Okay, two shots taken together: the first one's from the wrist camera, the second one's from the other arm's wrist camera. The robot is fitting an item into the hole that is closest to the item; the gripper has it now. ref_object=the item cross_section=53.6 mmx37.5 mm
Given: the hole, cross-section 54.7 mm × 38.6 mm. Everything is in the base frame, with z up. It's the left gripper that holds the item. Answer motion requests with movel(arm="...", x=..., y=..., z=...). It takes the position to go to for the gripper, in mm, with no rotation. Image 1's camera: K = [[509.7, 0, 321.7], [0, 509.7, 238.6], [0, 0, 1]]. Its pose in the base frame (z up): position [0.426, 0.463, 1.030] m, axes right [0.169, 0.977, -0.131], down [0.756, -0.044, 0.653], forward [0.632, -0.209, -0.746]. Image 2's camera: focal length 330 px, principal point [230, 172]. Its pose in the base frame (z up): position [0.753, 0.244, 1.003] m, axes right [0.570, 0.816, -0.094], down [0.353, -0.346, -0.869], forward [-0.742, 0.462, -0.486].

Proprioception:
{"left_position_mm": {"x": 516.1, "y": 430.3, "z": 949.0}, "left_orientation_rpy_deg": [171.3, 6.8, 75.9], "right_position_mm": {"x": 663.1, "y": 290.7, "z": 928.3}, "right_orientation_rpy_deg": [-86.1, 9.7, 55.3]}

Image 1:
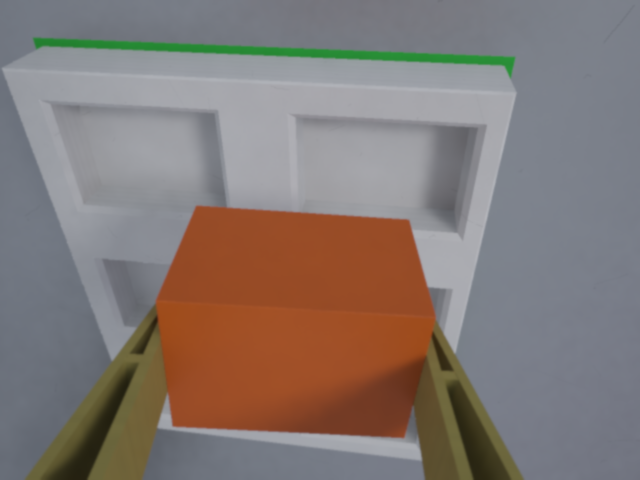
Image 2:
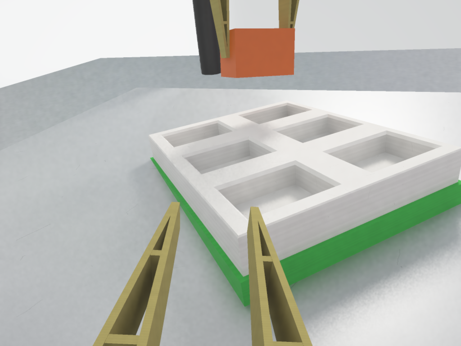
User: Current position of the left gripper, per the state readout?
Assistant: {"x": 516.1, "y": 430.3, "z": 949.0}

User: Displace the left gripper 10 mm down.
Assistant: movel(arm="left", x=516.1, y=430.3, z=939.0)
